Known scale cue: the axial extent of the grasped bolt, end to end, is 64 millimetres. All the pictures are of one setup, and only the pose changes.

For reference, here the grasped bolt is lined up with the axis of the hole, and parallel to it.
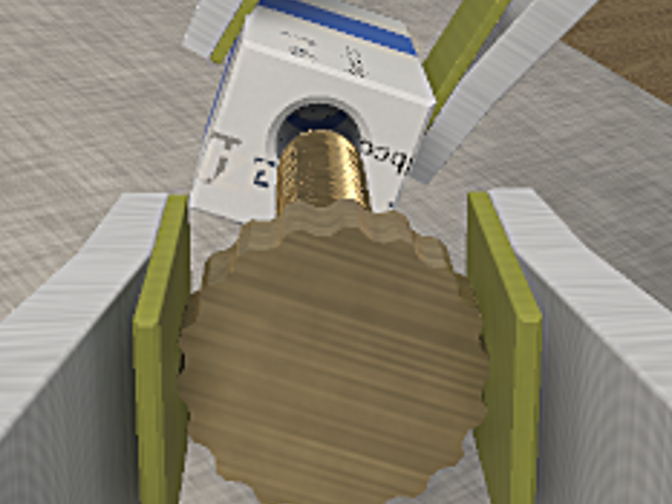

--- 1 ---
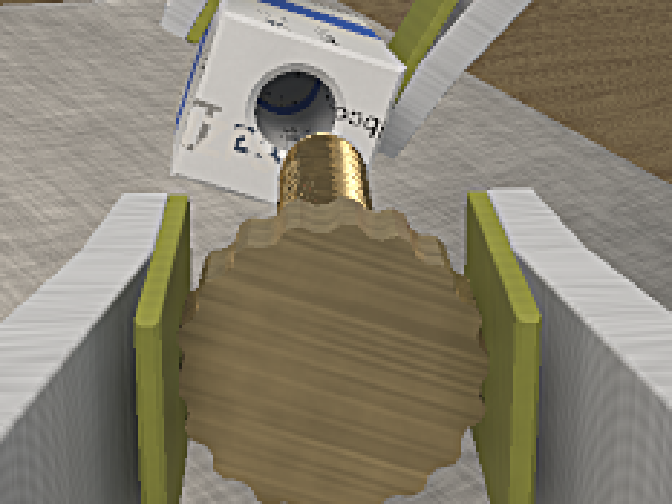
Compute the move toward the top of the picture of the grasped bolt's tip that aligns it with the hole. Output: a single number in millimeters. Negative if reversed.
4.0

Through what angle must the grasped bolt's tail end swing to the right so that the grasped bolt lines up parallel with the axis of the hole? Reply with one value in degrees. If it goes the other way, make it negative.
4

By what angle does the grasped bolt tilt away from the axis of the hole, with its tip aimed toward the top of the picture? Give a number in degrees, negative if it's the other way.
3

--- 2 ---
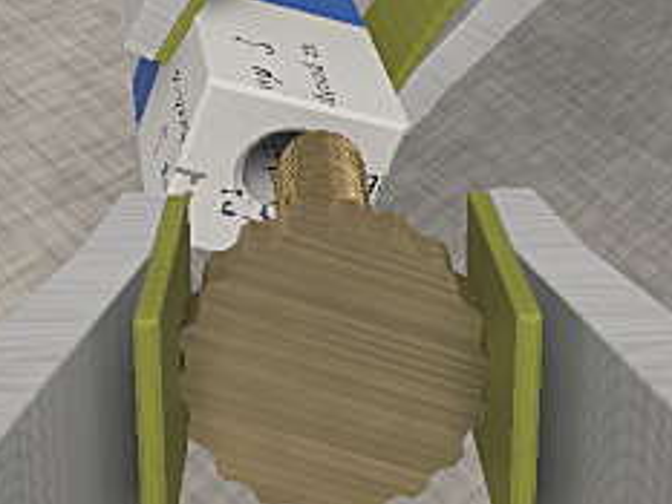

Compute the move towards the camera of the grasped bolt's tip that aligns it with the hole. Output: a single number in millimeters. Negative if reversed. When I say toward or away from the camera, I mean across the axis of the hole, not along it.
-0.5

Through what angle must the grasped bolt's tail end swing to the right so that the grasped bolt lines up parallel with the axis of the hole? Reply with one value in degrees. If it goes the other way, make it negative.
4

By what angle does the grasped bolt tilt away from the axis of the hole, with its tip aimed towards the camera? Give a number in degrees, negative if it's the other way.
-17

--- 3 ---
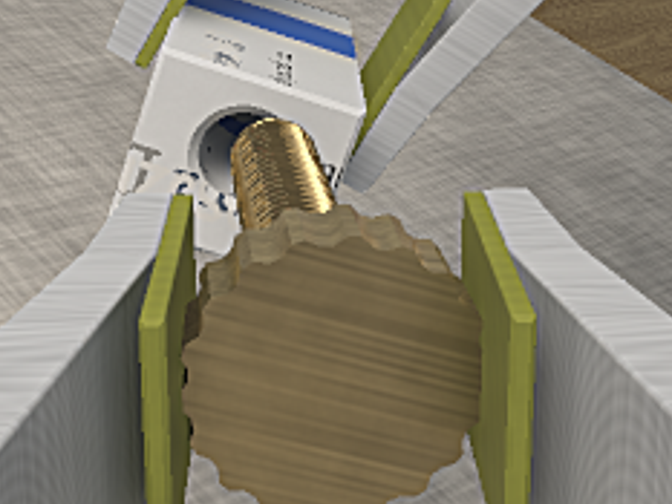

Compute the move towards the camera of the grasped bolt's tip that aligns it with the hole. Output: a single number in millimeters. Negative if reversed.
-1.0

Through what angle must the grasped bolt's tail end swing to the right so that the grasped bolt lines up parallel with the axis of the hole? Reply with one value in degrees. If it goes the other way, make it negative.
-6

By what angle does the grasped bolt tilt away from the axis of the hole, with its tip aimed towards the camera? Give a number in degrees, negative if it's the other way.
1

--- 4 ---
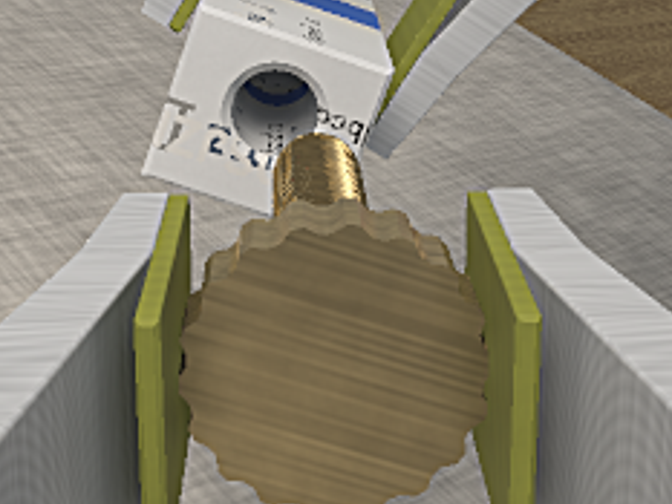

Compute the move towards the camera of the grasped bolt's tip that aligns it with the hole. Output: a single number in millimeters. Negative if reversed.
5.6

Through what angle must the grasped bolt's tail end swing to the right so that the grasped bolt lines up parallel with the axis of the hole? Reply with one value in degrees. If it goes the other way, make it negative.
-1

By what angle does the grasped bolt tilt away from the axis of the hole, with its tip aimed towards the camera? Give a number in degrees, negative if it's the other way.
0

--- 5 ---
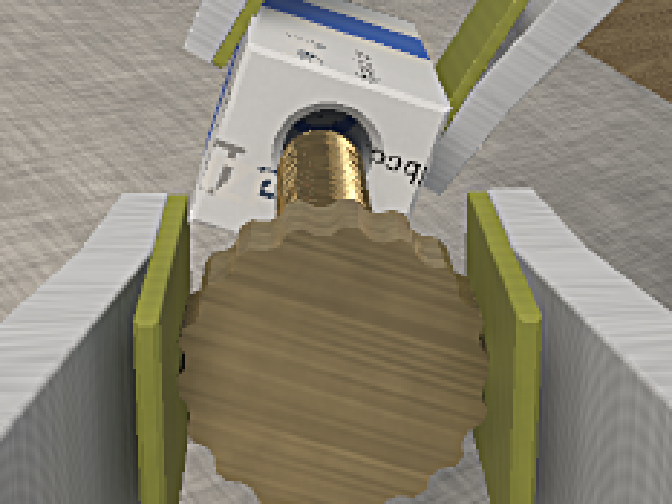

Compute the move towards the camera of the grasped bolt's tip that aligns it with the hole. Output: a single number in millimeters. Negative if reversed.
1.6

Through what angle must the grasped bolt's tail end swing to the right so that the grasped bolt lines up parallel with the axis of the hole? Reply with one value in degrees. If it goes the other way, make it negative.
0

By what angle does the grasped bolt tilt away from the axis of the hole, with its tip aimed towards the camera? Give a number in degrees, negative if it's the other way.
0

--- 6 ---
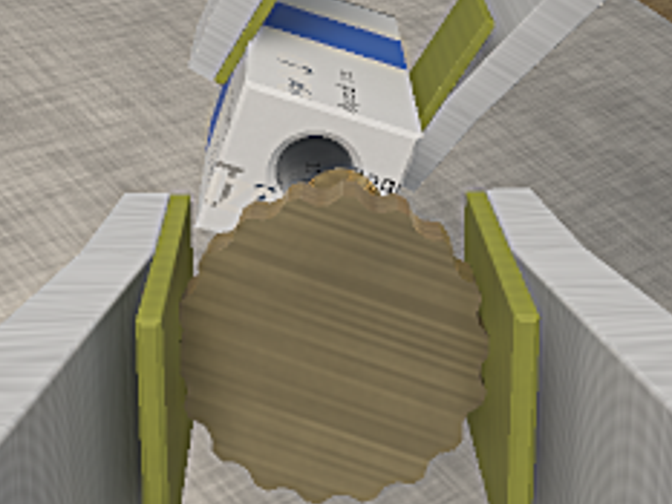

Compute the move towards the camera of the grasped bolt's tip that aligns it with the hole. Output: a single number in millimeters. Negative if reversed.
-7.0

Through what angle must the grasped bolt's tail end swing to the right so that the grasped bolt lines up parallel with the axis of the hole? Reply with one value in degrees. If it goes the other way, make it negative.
2

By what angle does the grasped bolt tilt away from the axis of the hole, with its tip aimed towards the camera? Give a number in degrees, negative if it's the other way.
-14
